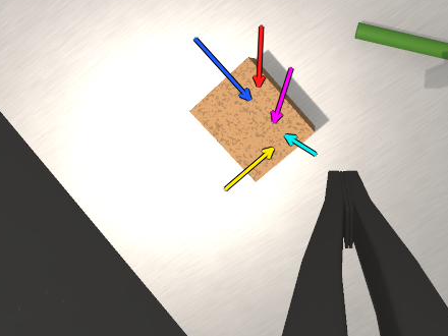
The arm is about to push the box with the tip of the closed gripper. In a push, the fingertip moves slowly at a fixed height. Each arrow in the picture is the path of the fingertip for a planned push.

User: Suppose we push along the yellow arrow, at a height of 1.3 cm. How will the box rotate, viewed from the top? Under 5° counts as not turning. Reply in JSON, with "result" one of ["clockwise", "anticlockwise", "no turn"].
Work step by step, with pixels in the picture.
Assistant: The push goes from [225, 188] to [272, 149].
In the picture, it goes mostly right.
The center of mass is at [255, 119].
The push's line passes below the center of mass.
Pushing right, below the center of mass, turns it counterclockwise.
Answer: {"result": "anticlockwise"}
